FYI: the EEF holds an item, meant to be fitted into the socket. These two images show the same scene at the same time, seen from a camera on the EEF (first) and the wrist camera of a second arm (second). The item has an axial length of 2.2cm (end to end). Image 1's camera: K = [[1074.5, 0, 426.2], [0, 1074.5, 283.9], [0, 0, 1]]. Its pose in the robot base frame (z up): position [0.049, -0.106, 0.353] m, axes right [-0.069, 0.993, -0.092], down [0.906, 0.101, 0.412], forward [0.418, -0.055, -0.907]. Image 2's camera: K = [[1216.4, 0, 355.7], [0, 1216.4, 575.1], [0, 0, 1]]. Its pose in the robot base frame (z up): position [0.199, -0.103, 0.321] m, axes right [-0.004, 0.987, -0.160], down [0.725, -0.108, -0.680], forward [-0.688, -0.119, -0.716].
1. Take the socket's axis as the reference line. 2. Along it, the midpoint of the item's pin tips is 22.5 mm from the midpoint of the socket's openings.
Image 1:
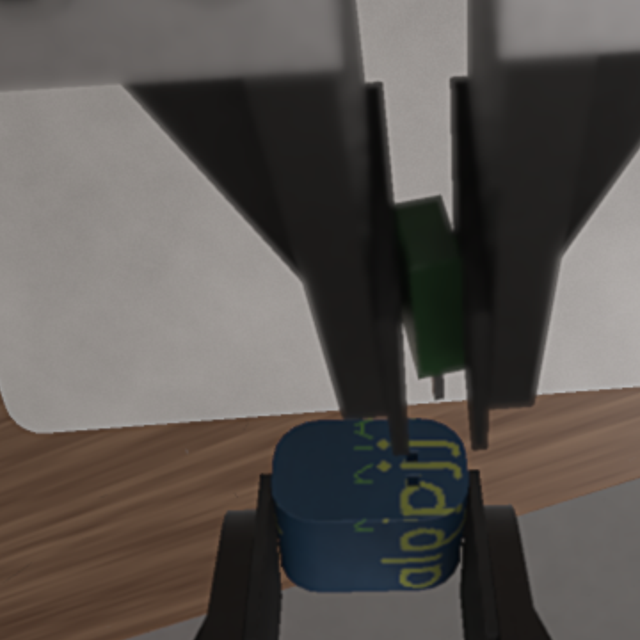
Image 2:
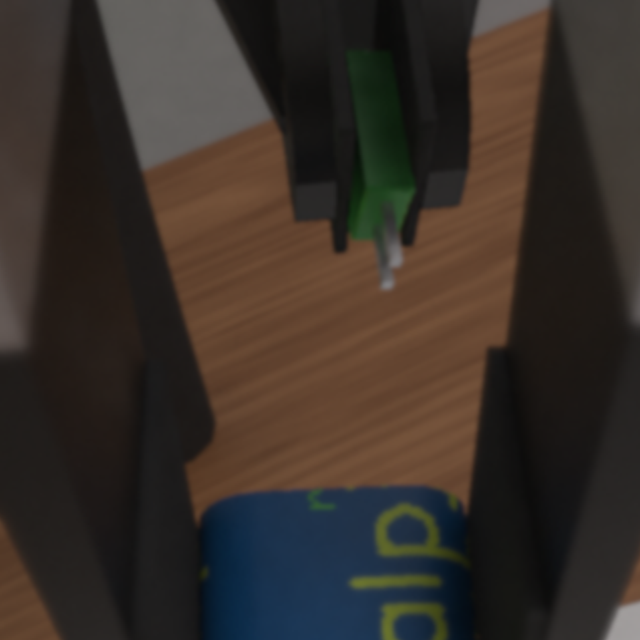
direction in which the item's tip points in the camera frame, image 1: [0.04, 0.65, 0.76]
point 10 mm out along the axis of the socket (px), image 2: (382, 423)
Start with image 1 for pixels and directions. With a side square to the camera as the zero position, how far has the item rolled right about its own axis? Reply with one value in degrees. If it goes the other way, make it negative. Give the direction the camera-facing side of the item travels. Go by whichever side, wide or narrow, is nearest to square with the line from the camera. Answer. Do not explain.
+10
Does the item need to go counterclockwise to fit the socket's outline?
No
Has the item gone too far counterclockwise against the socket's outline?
Yes
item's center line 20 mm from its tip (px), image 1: (426, 246)
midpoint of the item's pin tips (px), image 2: (391, 274)
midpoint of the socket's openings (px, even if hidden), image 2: (389, 521)
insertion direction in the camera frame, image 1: [-0.03, 0.71, 0.71]
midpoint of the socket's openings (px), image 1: (412, 468)
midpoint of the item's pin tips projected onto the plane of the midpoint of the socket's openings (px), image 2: (408, 493)
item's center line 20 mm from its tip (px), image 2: (363, 97)
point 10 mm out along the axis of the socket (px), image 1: (414, 415)
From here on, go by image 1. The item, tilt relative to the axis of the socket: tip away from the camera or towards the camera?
away
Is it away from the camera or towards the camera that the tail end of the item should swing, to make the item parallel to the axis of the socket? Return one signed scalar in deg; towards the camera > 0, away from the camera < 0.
-5
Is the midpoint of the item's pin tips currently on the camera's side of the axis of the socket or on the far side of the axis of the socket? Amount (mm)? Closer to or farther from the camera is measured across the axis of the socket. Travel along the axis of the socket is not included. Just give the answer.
camera's side, 5.2 mm
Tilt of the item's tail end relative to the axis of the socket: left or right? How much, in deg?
left, 4°
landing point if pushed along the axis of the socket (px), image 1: (427, 506)
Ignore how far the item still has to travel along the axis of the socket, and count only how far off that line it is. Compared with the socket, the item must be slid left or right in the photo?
Left
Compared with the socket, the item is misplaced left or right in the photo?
Right
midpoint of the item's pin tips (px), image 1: (434, 381)
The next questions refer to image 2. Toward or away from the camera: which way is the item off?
Toward the camera
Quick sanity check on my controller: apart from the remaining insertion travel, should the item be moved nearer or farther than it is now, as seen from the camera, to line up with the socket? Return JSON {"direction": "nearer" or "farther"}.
{"direction": "farther"}
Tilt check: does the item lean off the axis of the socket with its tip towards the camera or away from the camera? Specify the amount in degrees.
away, 5°
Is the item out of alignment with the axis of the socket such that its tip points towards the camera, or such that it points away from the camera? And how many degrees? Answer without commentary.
away, 5°
